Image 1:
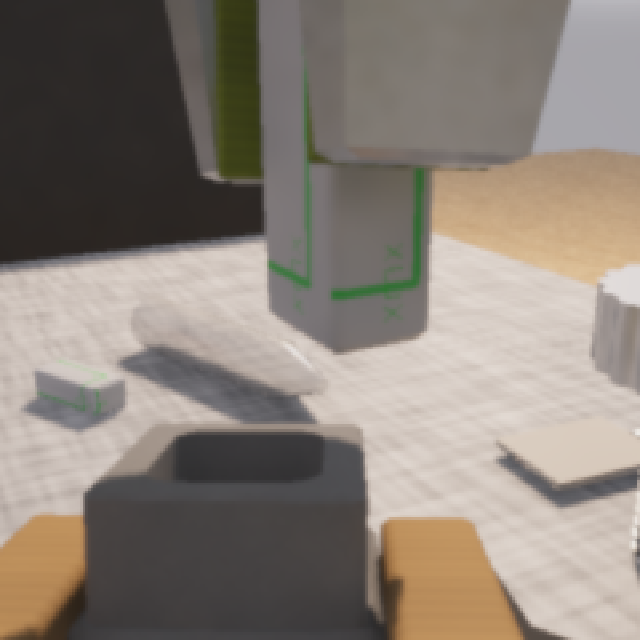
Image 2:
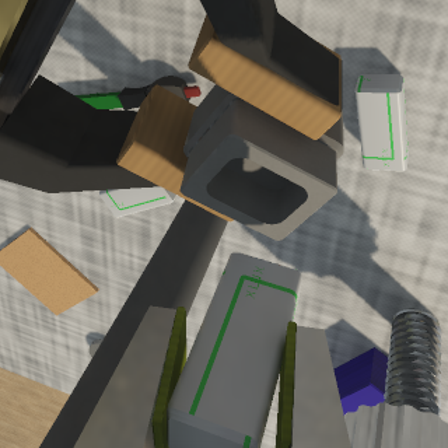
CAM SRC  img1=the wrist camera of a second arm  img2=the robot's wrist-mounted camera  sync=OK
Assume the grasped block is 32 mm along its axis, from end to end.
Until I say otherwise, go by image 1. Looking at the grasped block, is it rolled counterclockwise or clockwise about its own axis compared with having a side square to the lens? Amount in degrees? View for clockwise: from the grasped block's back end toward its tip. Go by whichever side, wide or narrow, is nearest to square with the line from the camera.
Counterclockwise, 29 deg
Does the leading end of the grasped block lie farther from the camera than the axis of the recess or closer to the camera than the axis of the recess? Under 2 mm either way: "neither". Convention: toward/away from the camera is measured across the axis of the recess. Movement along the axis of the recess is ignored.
Farther
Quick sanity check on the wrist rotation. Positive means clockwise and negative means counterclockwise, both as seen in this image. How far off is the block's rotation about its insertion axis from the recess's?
-29°
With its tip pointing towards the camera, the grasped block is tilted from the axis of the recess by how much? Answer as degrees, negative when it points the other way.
-13
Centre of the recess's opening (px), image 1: (242, 453)
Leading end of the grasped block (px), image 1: (344, 328)
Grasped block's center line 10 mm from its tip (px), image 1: (344, 225)
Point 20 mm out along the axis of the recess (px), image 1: (239, 222)
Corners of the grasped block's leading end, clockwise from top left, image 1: (275, 317), (352, 304), (419, 339), (336, 355)
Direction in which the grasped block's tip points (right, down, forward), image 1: [0.01, 0.94, 0.34]
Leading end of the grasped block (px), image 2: (265, 276)
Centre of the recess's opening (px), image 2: (256, 192)
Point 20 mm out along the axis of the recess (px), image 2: (244, 284)
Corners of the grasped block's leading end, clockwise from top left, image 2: (236, 251), (298, 270), (293, 300), (233, 281)
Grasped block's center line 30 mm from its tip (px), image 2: (212, 432)
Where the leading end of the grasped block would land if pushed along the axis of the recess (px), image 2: (269, 232)
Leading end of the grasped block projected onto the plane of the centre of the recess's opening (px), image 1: (344, 431)
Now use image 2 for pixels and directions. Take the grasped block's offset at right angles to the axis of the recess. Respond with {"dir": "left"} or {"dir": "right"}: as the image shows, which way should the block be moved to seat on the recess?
{"dir": "left"}
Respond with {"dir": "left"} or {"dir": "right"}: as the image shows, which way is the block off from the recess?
{"dir": "right"}
